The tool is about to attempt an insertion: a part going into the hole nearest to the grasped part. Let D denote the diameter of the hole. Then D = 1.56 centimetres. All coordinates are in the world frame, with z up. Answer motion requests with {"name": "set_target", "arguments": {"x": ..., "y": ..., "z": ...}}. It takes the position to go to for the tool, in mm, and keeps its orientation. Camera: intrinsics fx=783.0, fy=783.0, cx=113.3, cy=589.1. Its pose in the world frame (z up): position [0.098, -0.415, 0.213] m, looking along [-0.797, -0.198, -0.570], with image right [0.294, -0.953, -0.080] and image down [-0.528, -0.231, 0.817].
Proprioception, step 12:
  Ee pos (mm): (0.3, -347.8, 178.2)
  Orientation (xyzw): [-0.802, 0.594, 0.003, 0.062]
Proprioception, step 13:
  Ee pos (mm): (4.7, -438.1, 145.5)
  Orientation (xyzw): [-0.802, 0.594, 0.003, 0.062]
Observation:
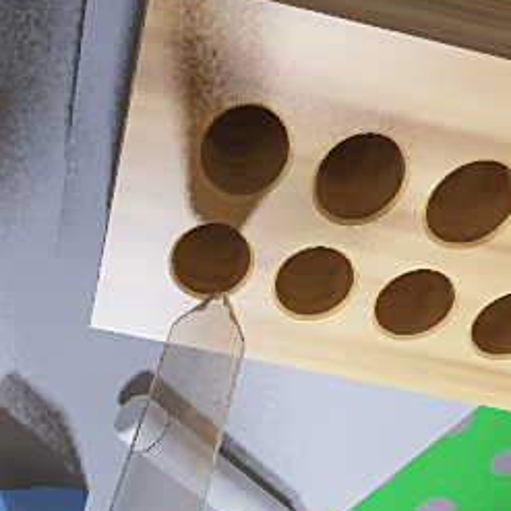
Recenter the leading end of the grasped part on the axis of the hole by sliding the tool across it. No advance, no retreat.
{"name": "set_target", "arguments": {"x": 5.3, "y": -435.9, "z": 145.5}}
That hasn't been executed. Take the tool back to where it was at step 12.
{"name": "set_target", "arguments": {"x": 0.3, "y": -347.8, "z": 178.2}}
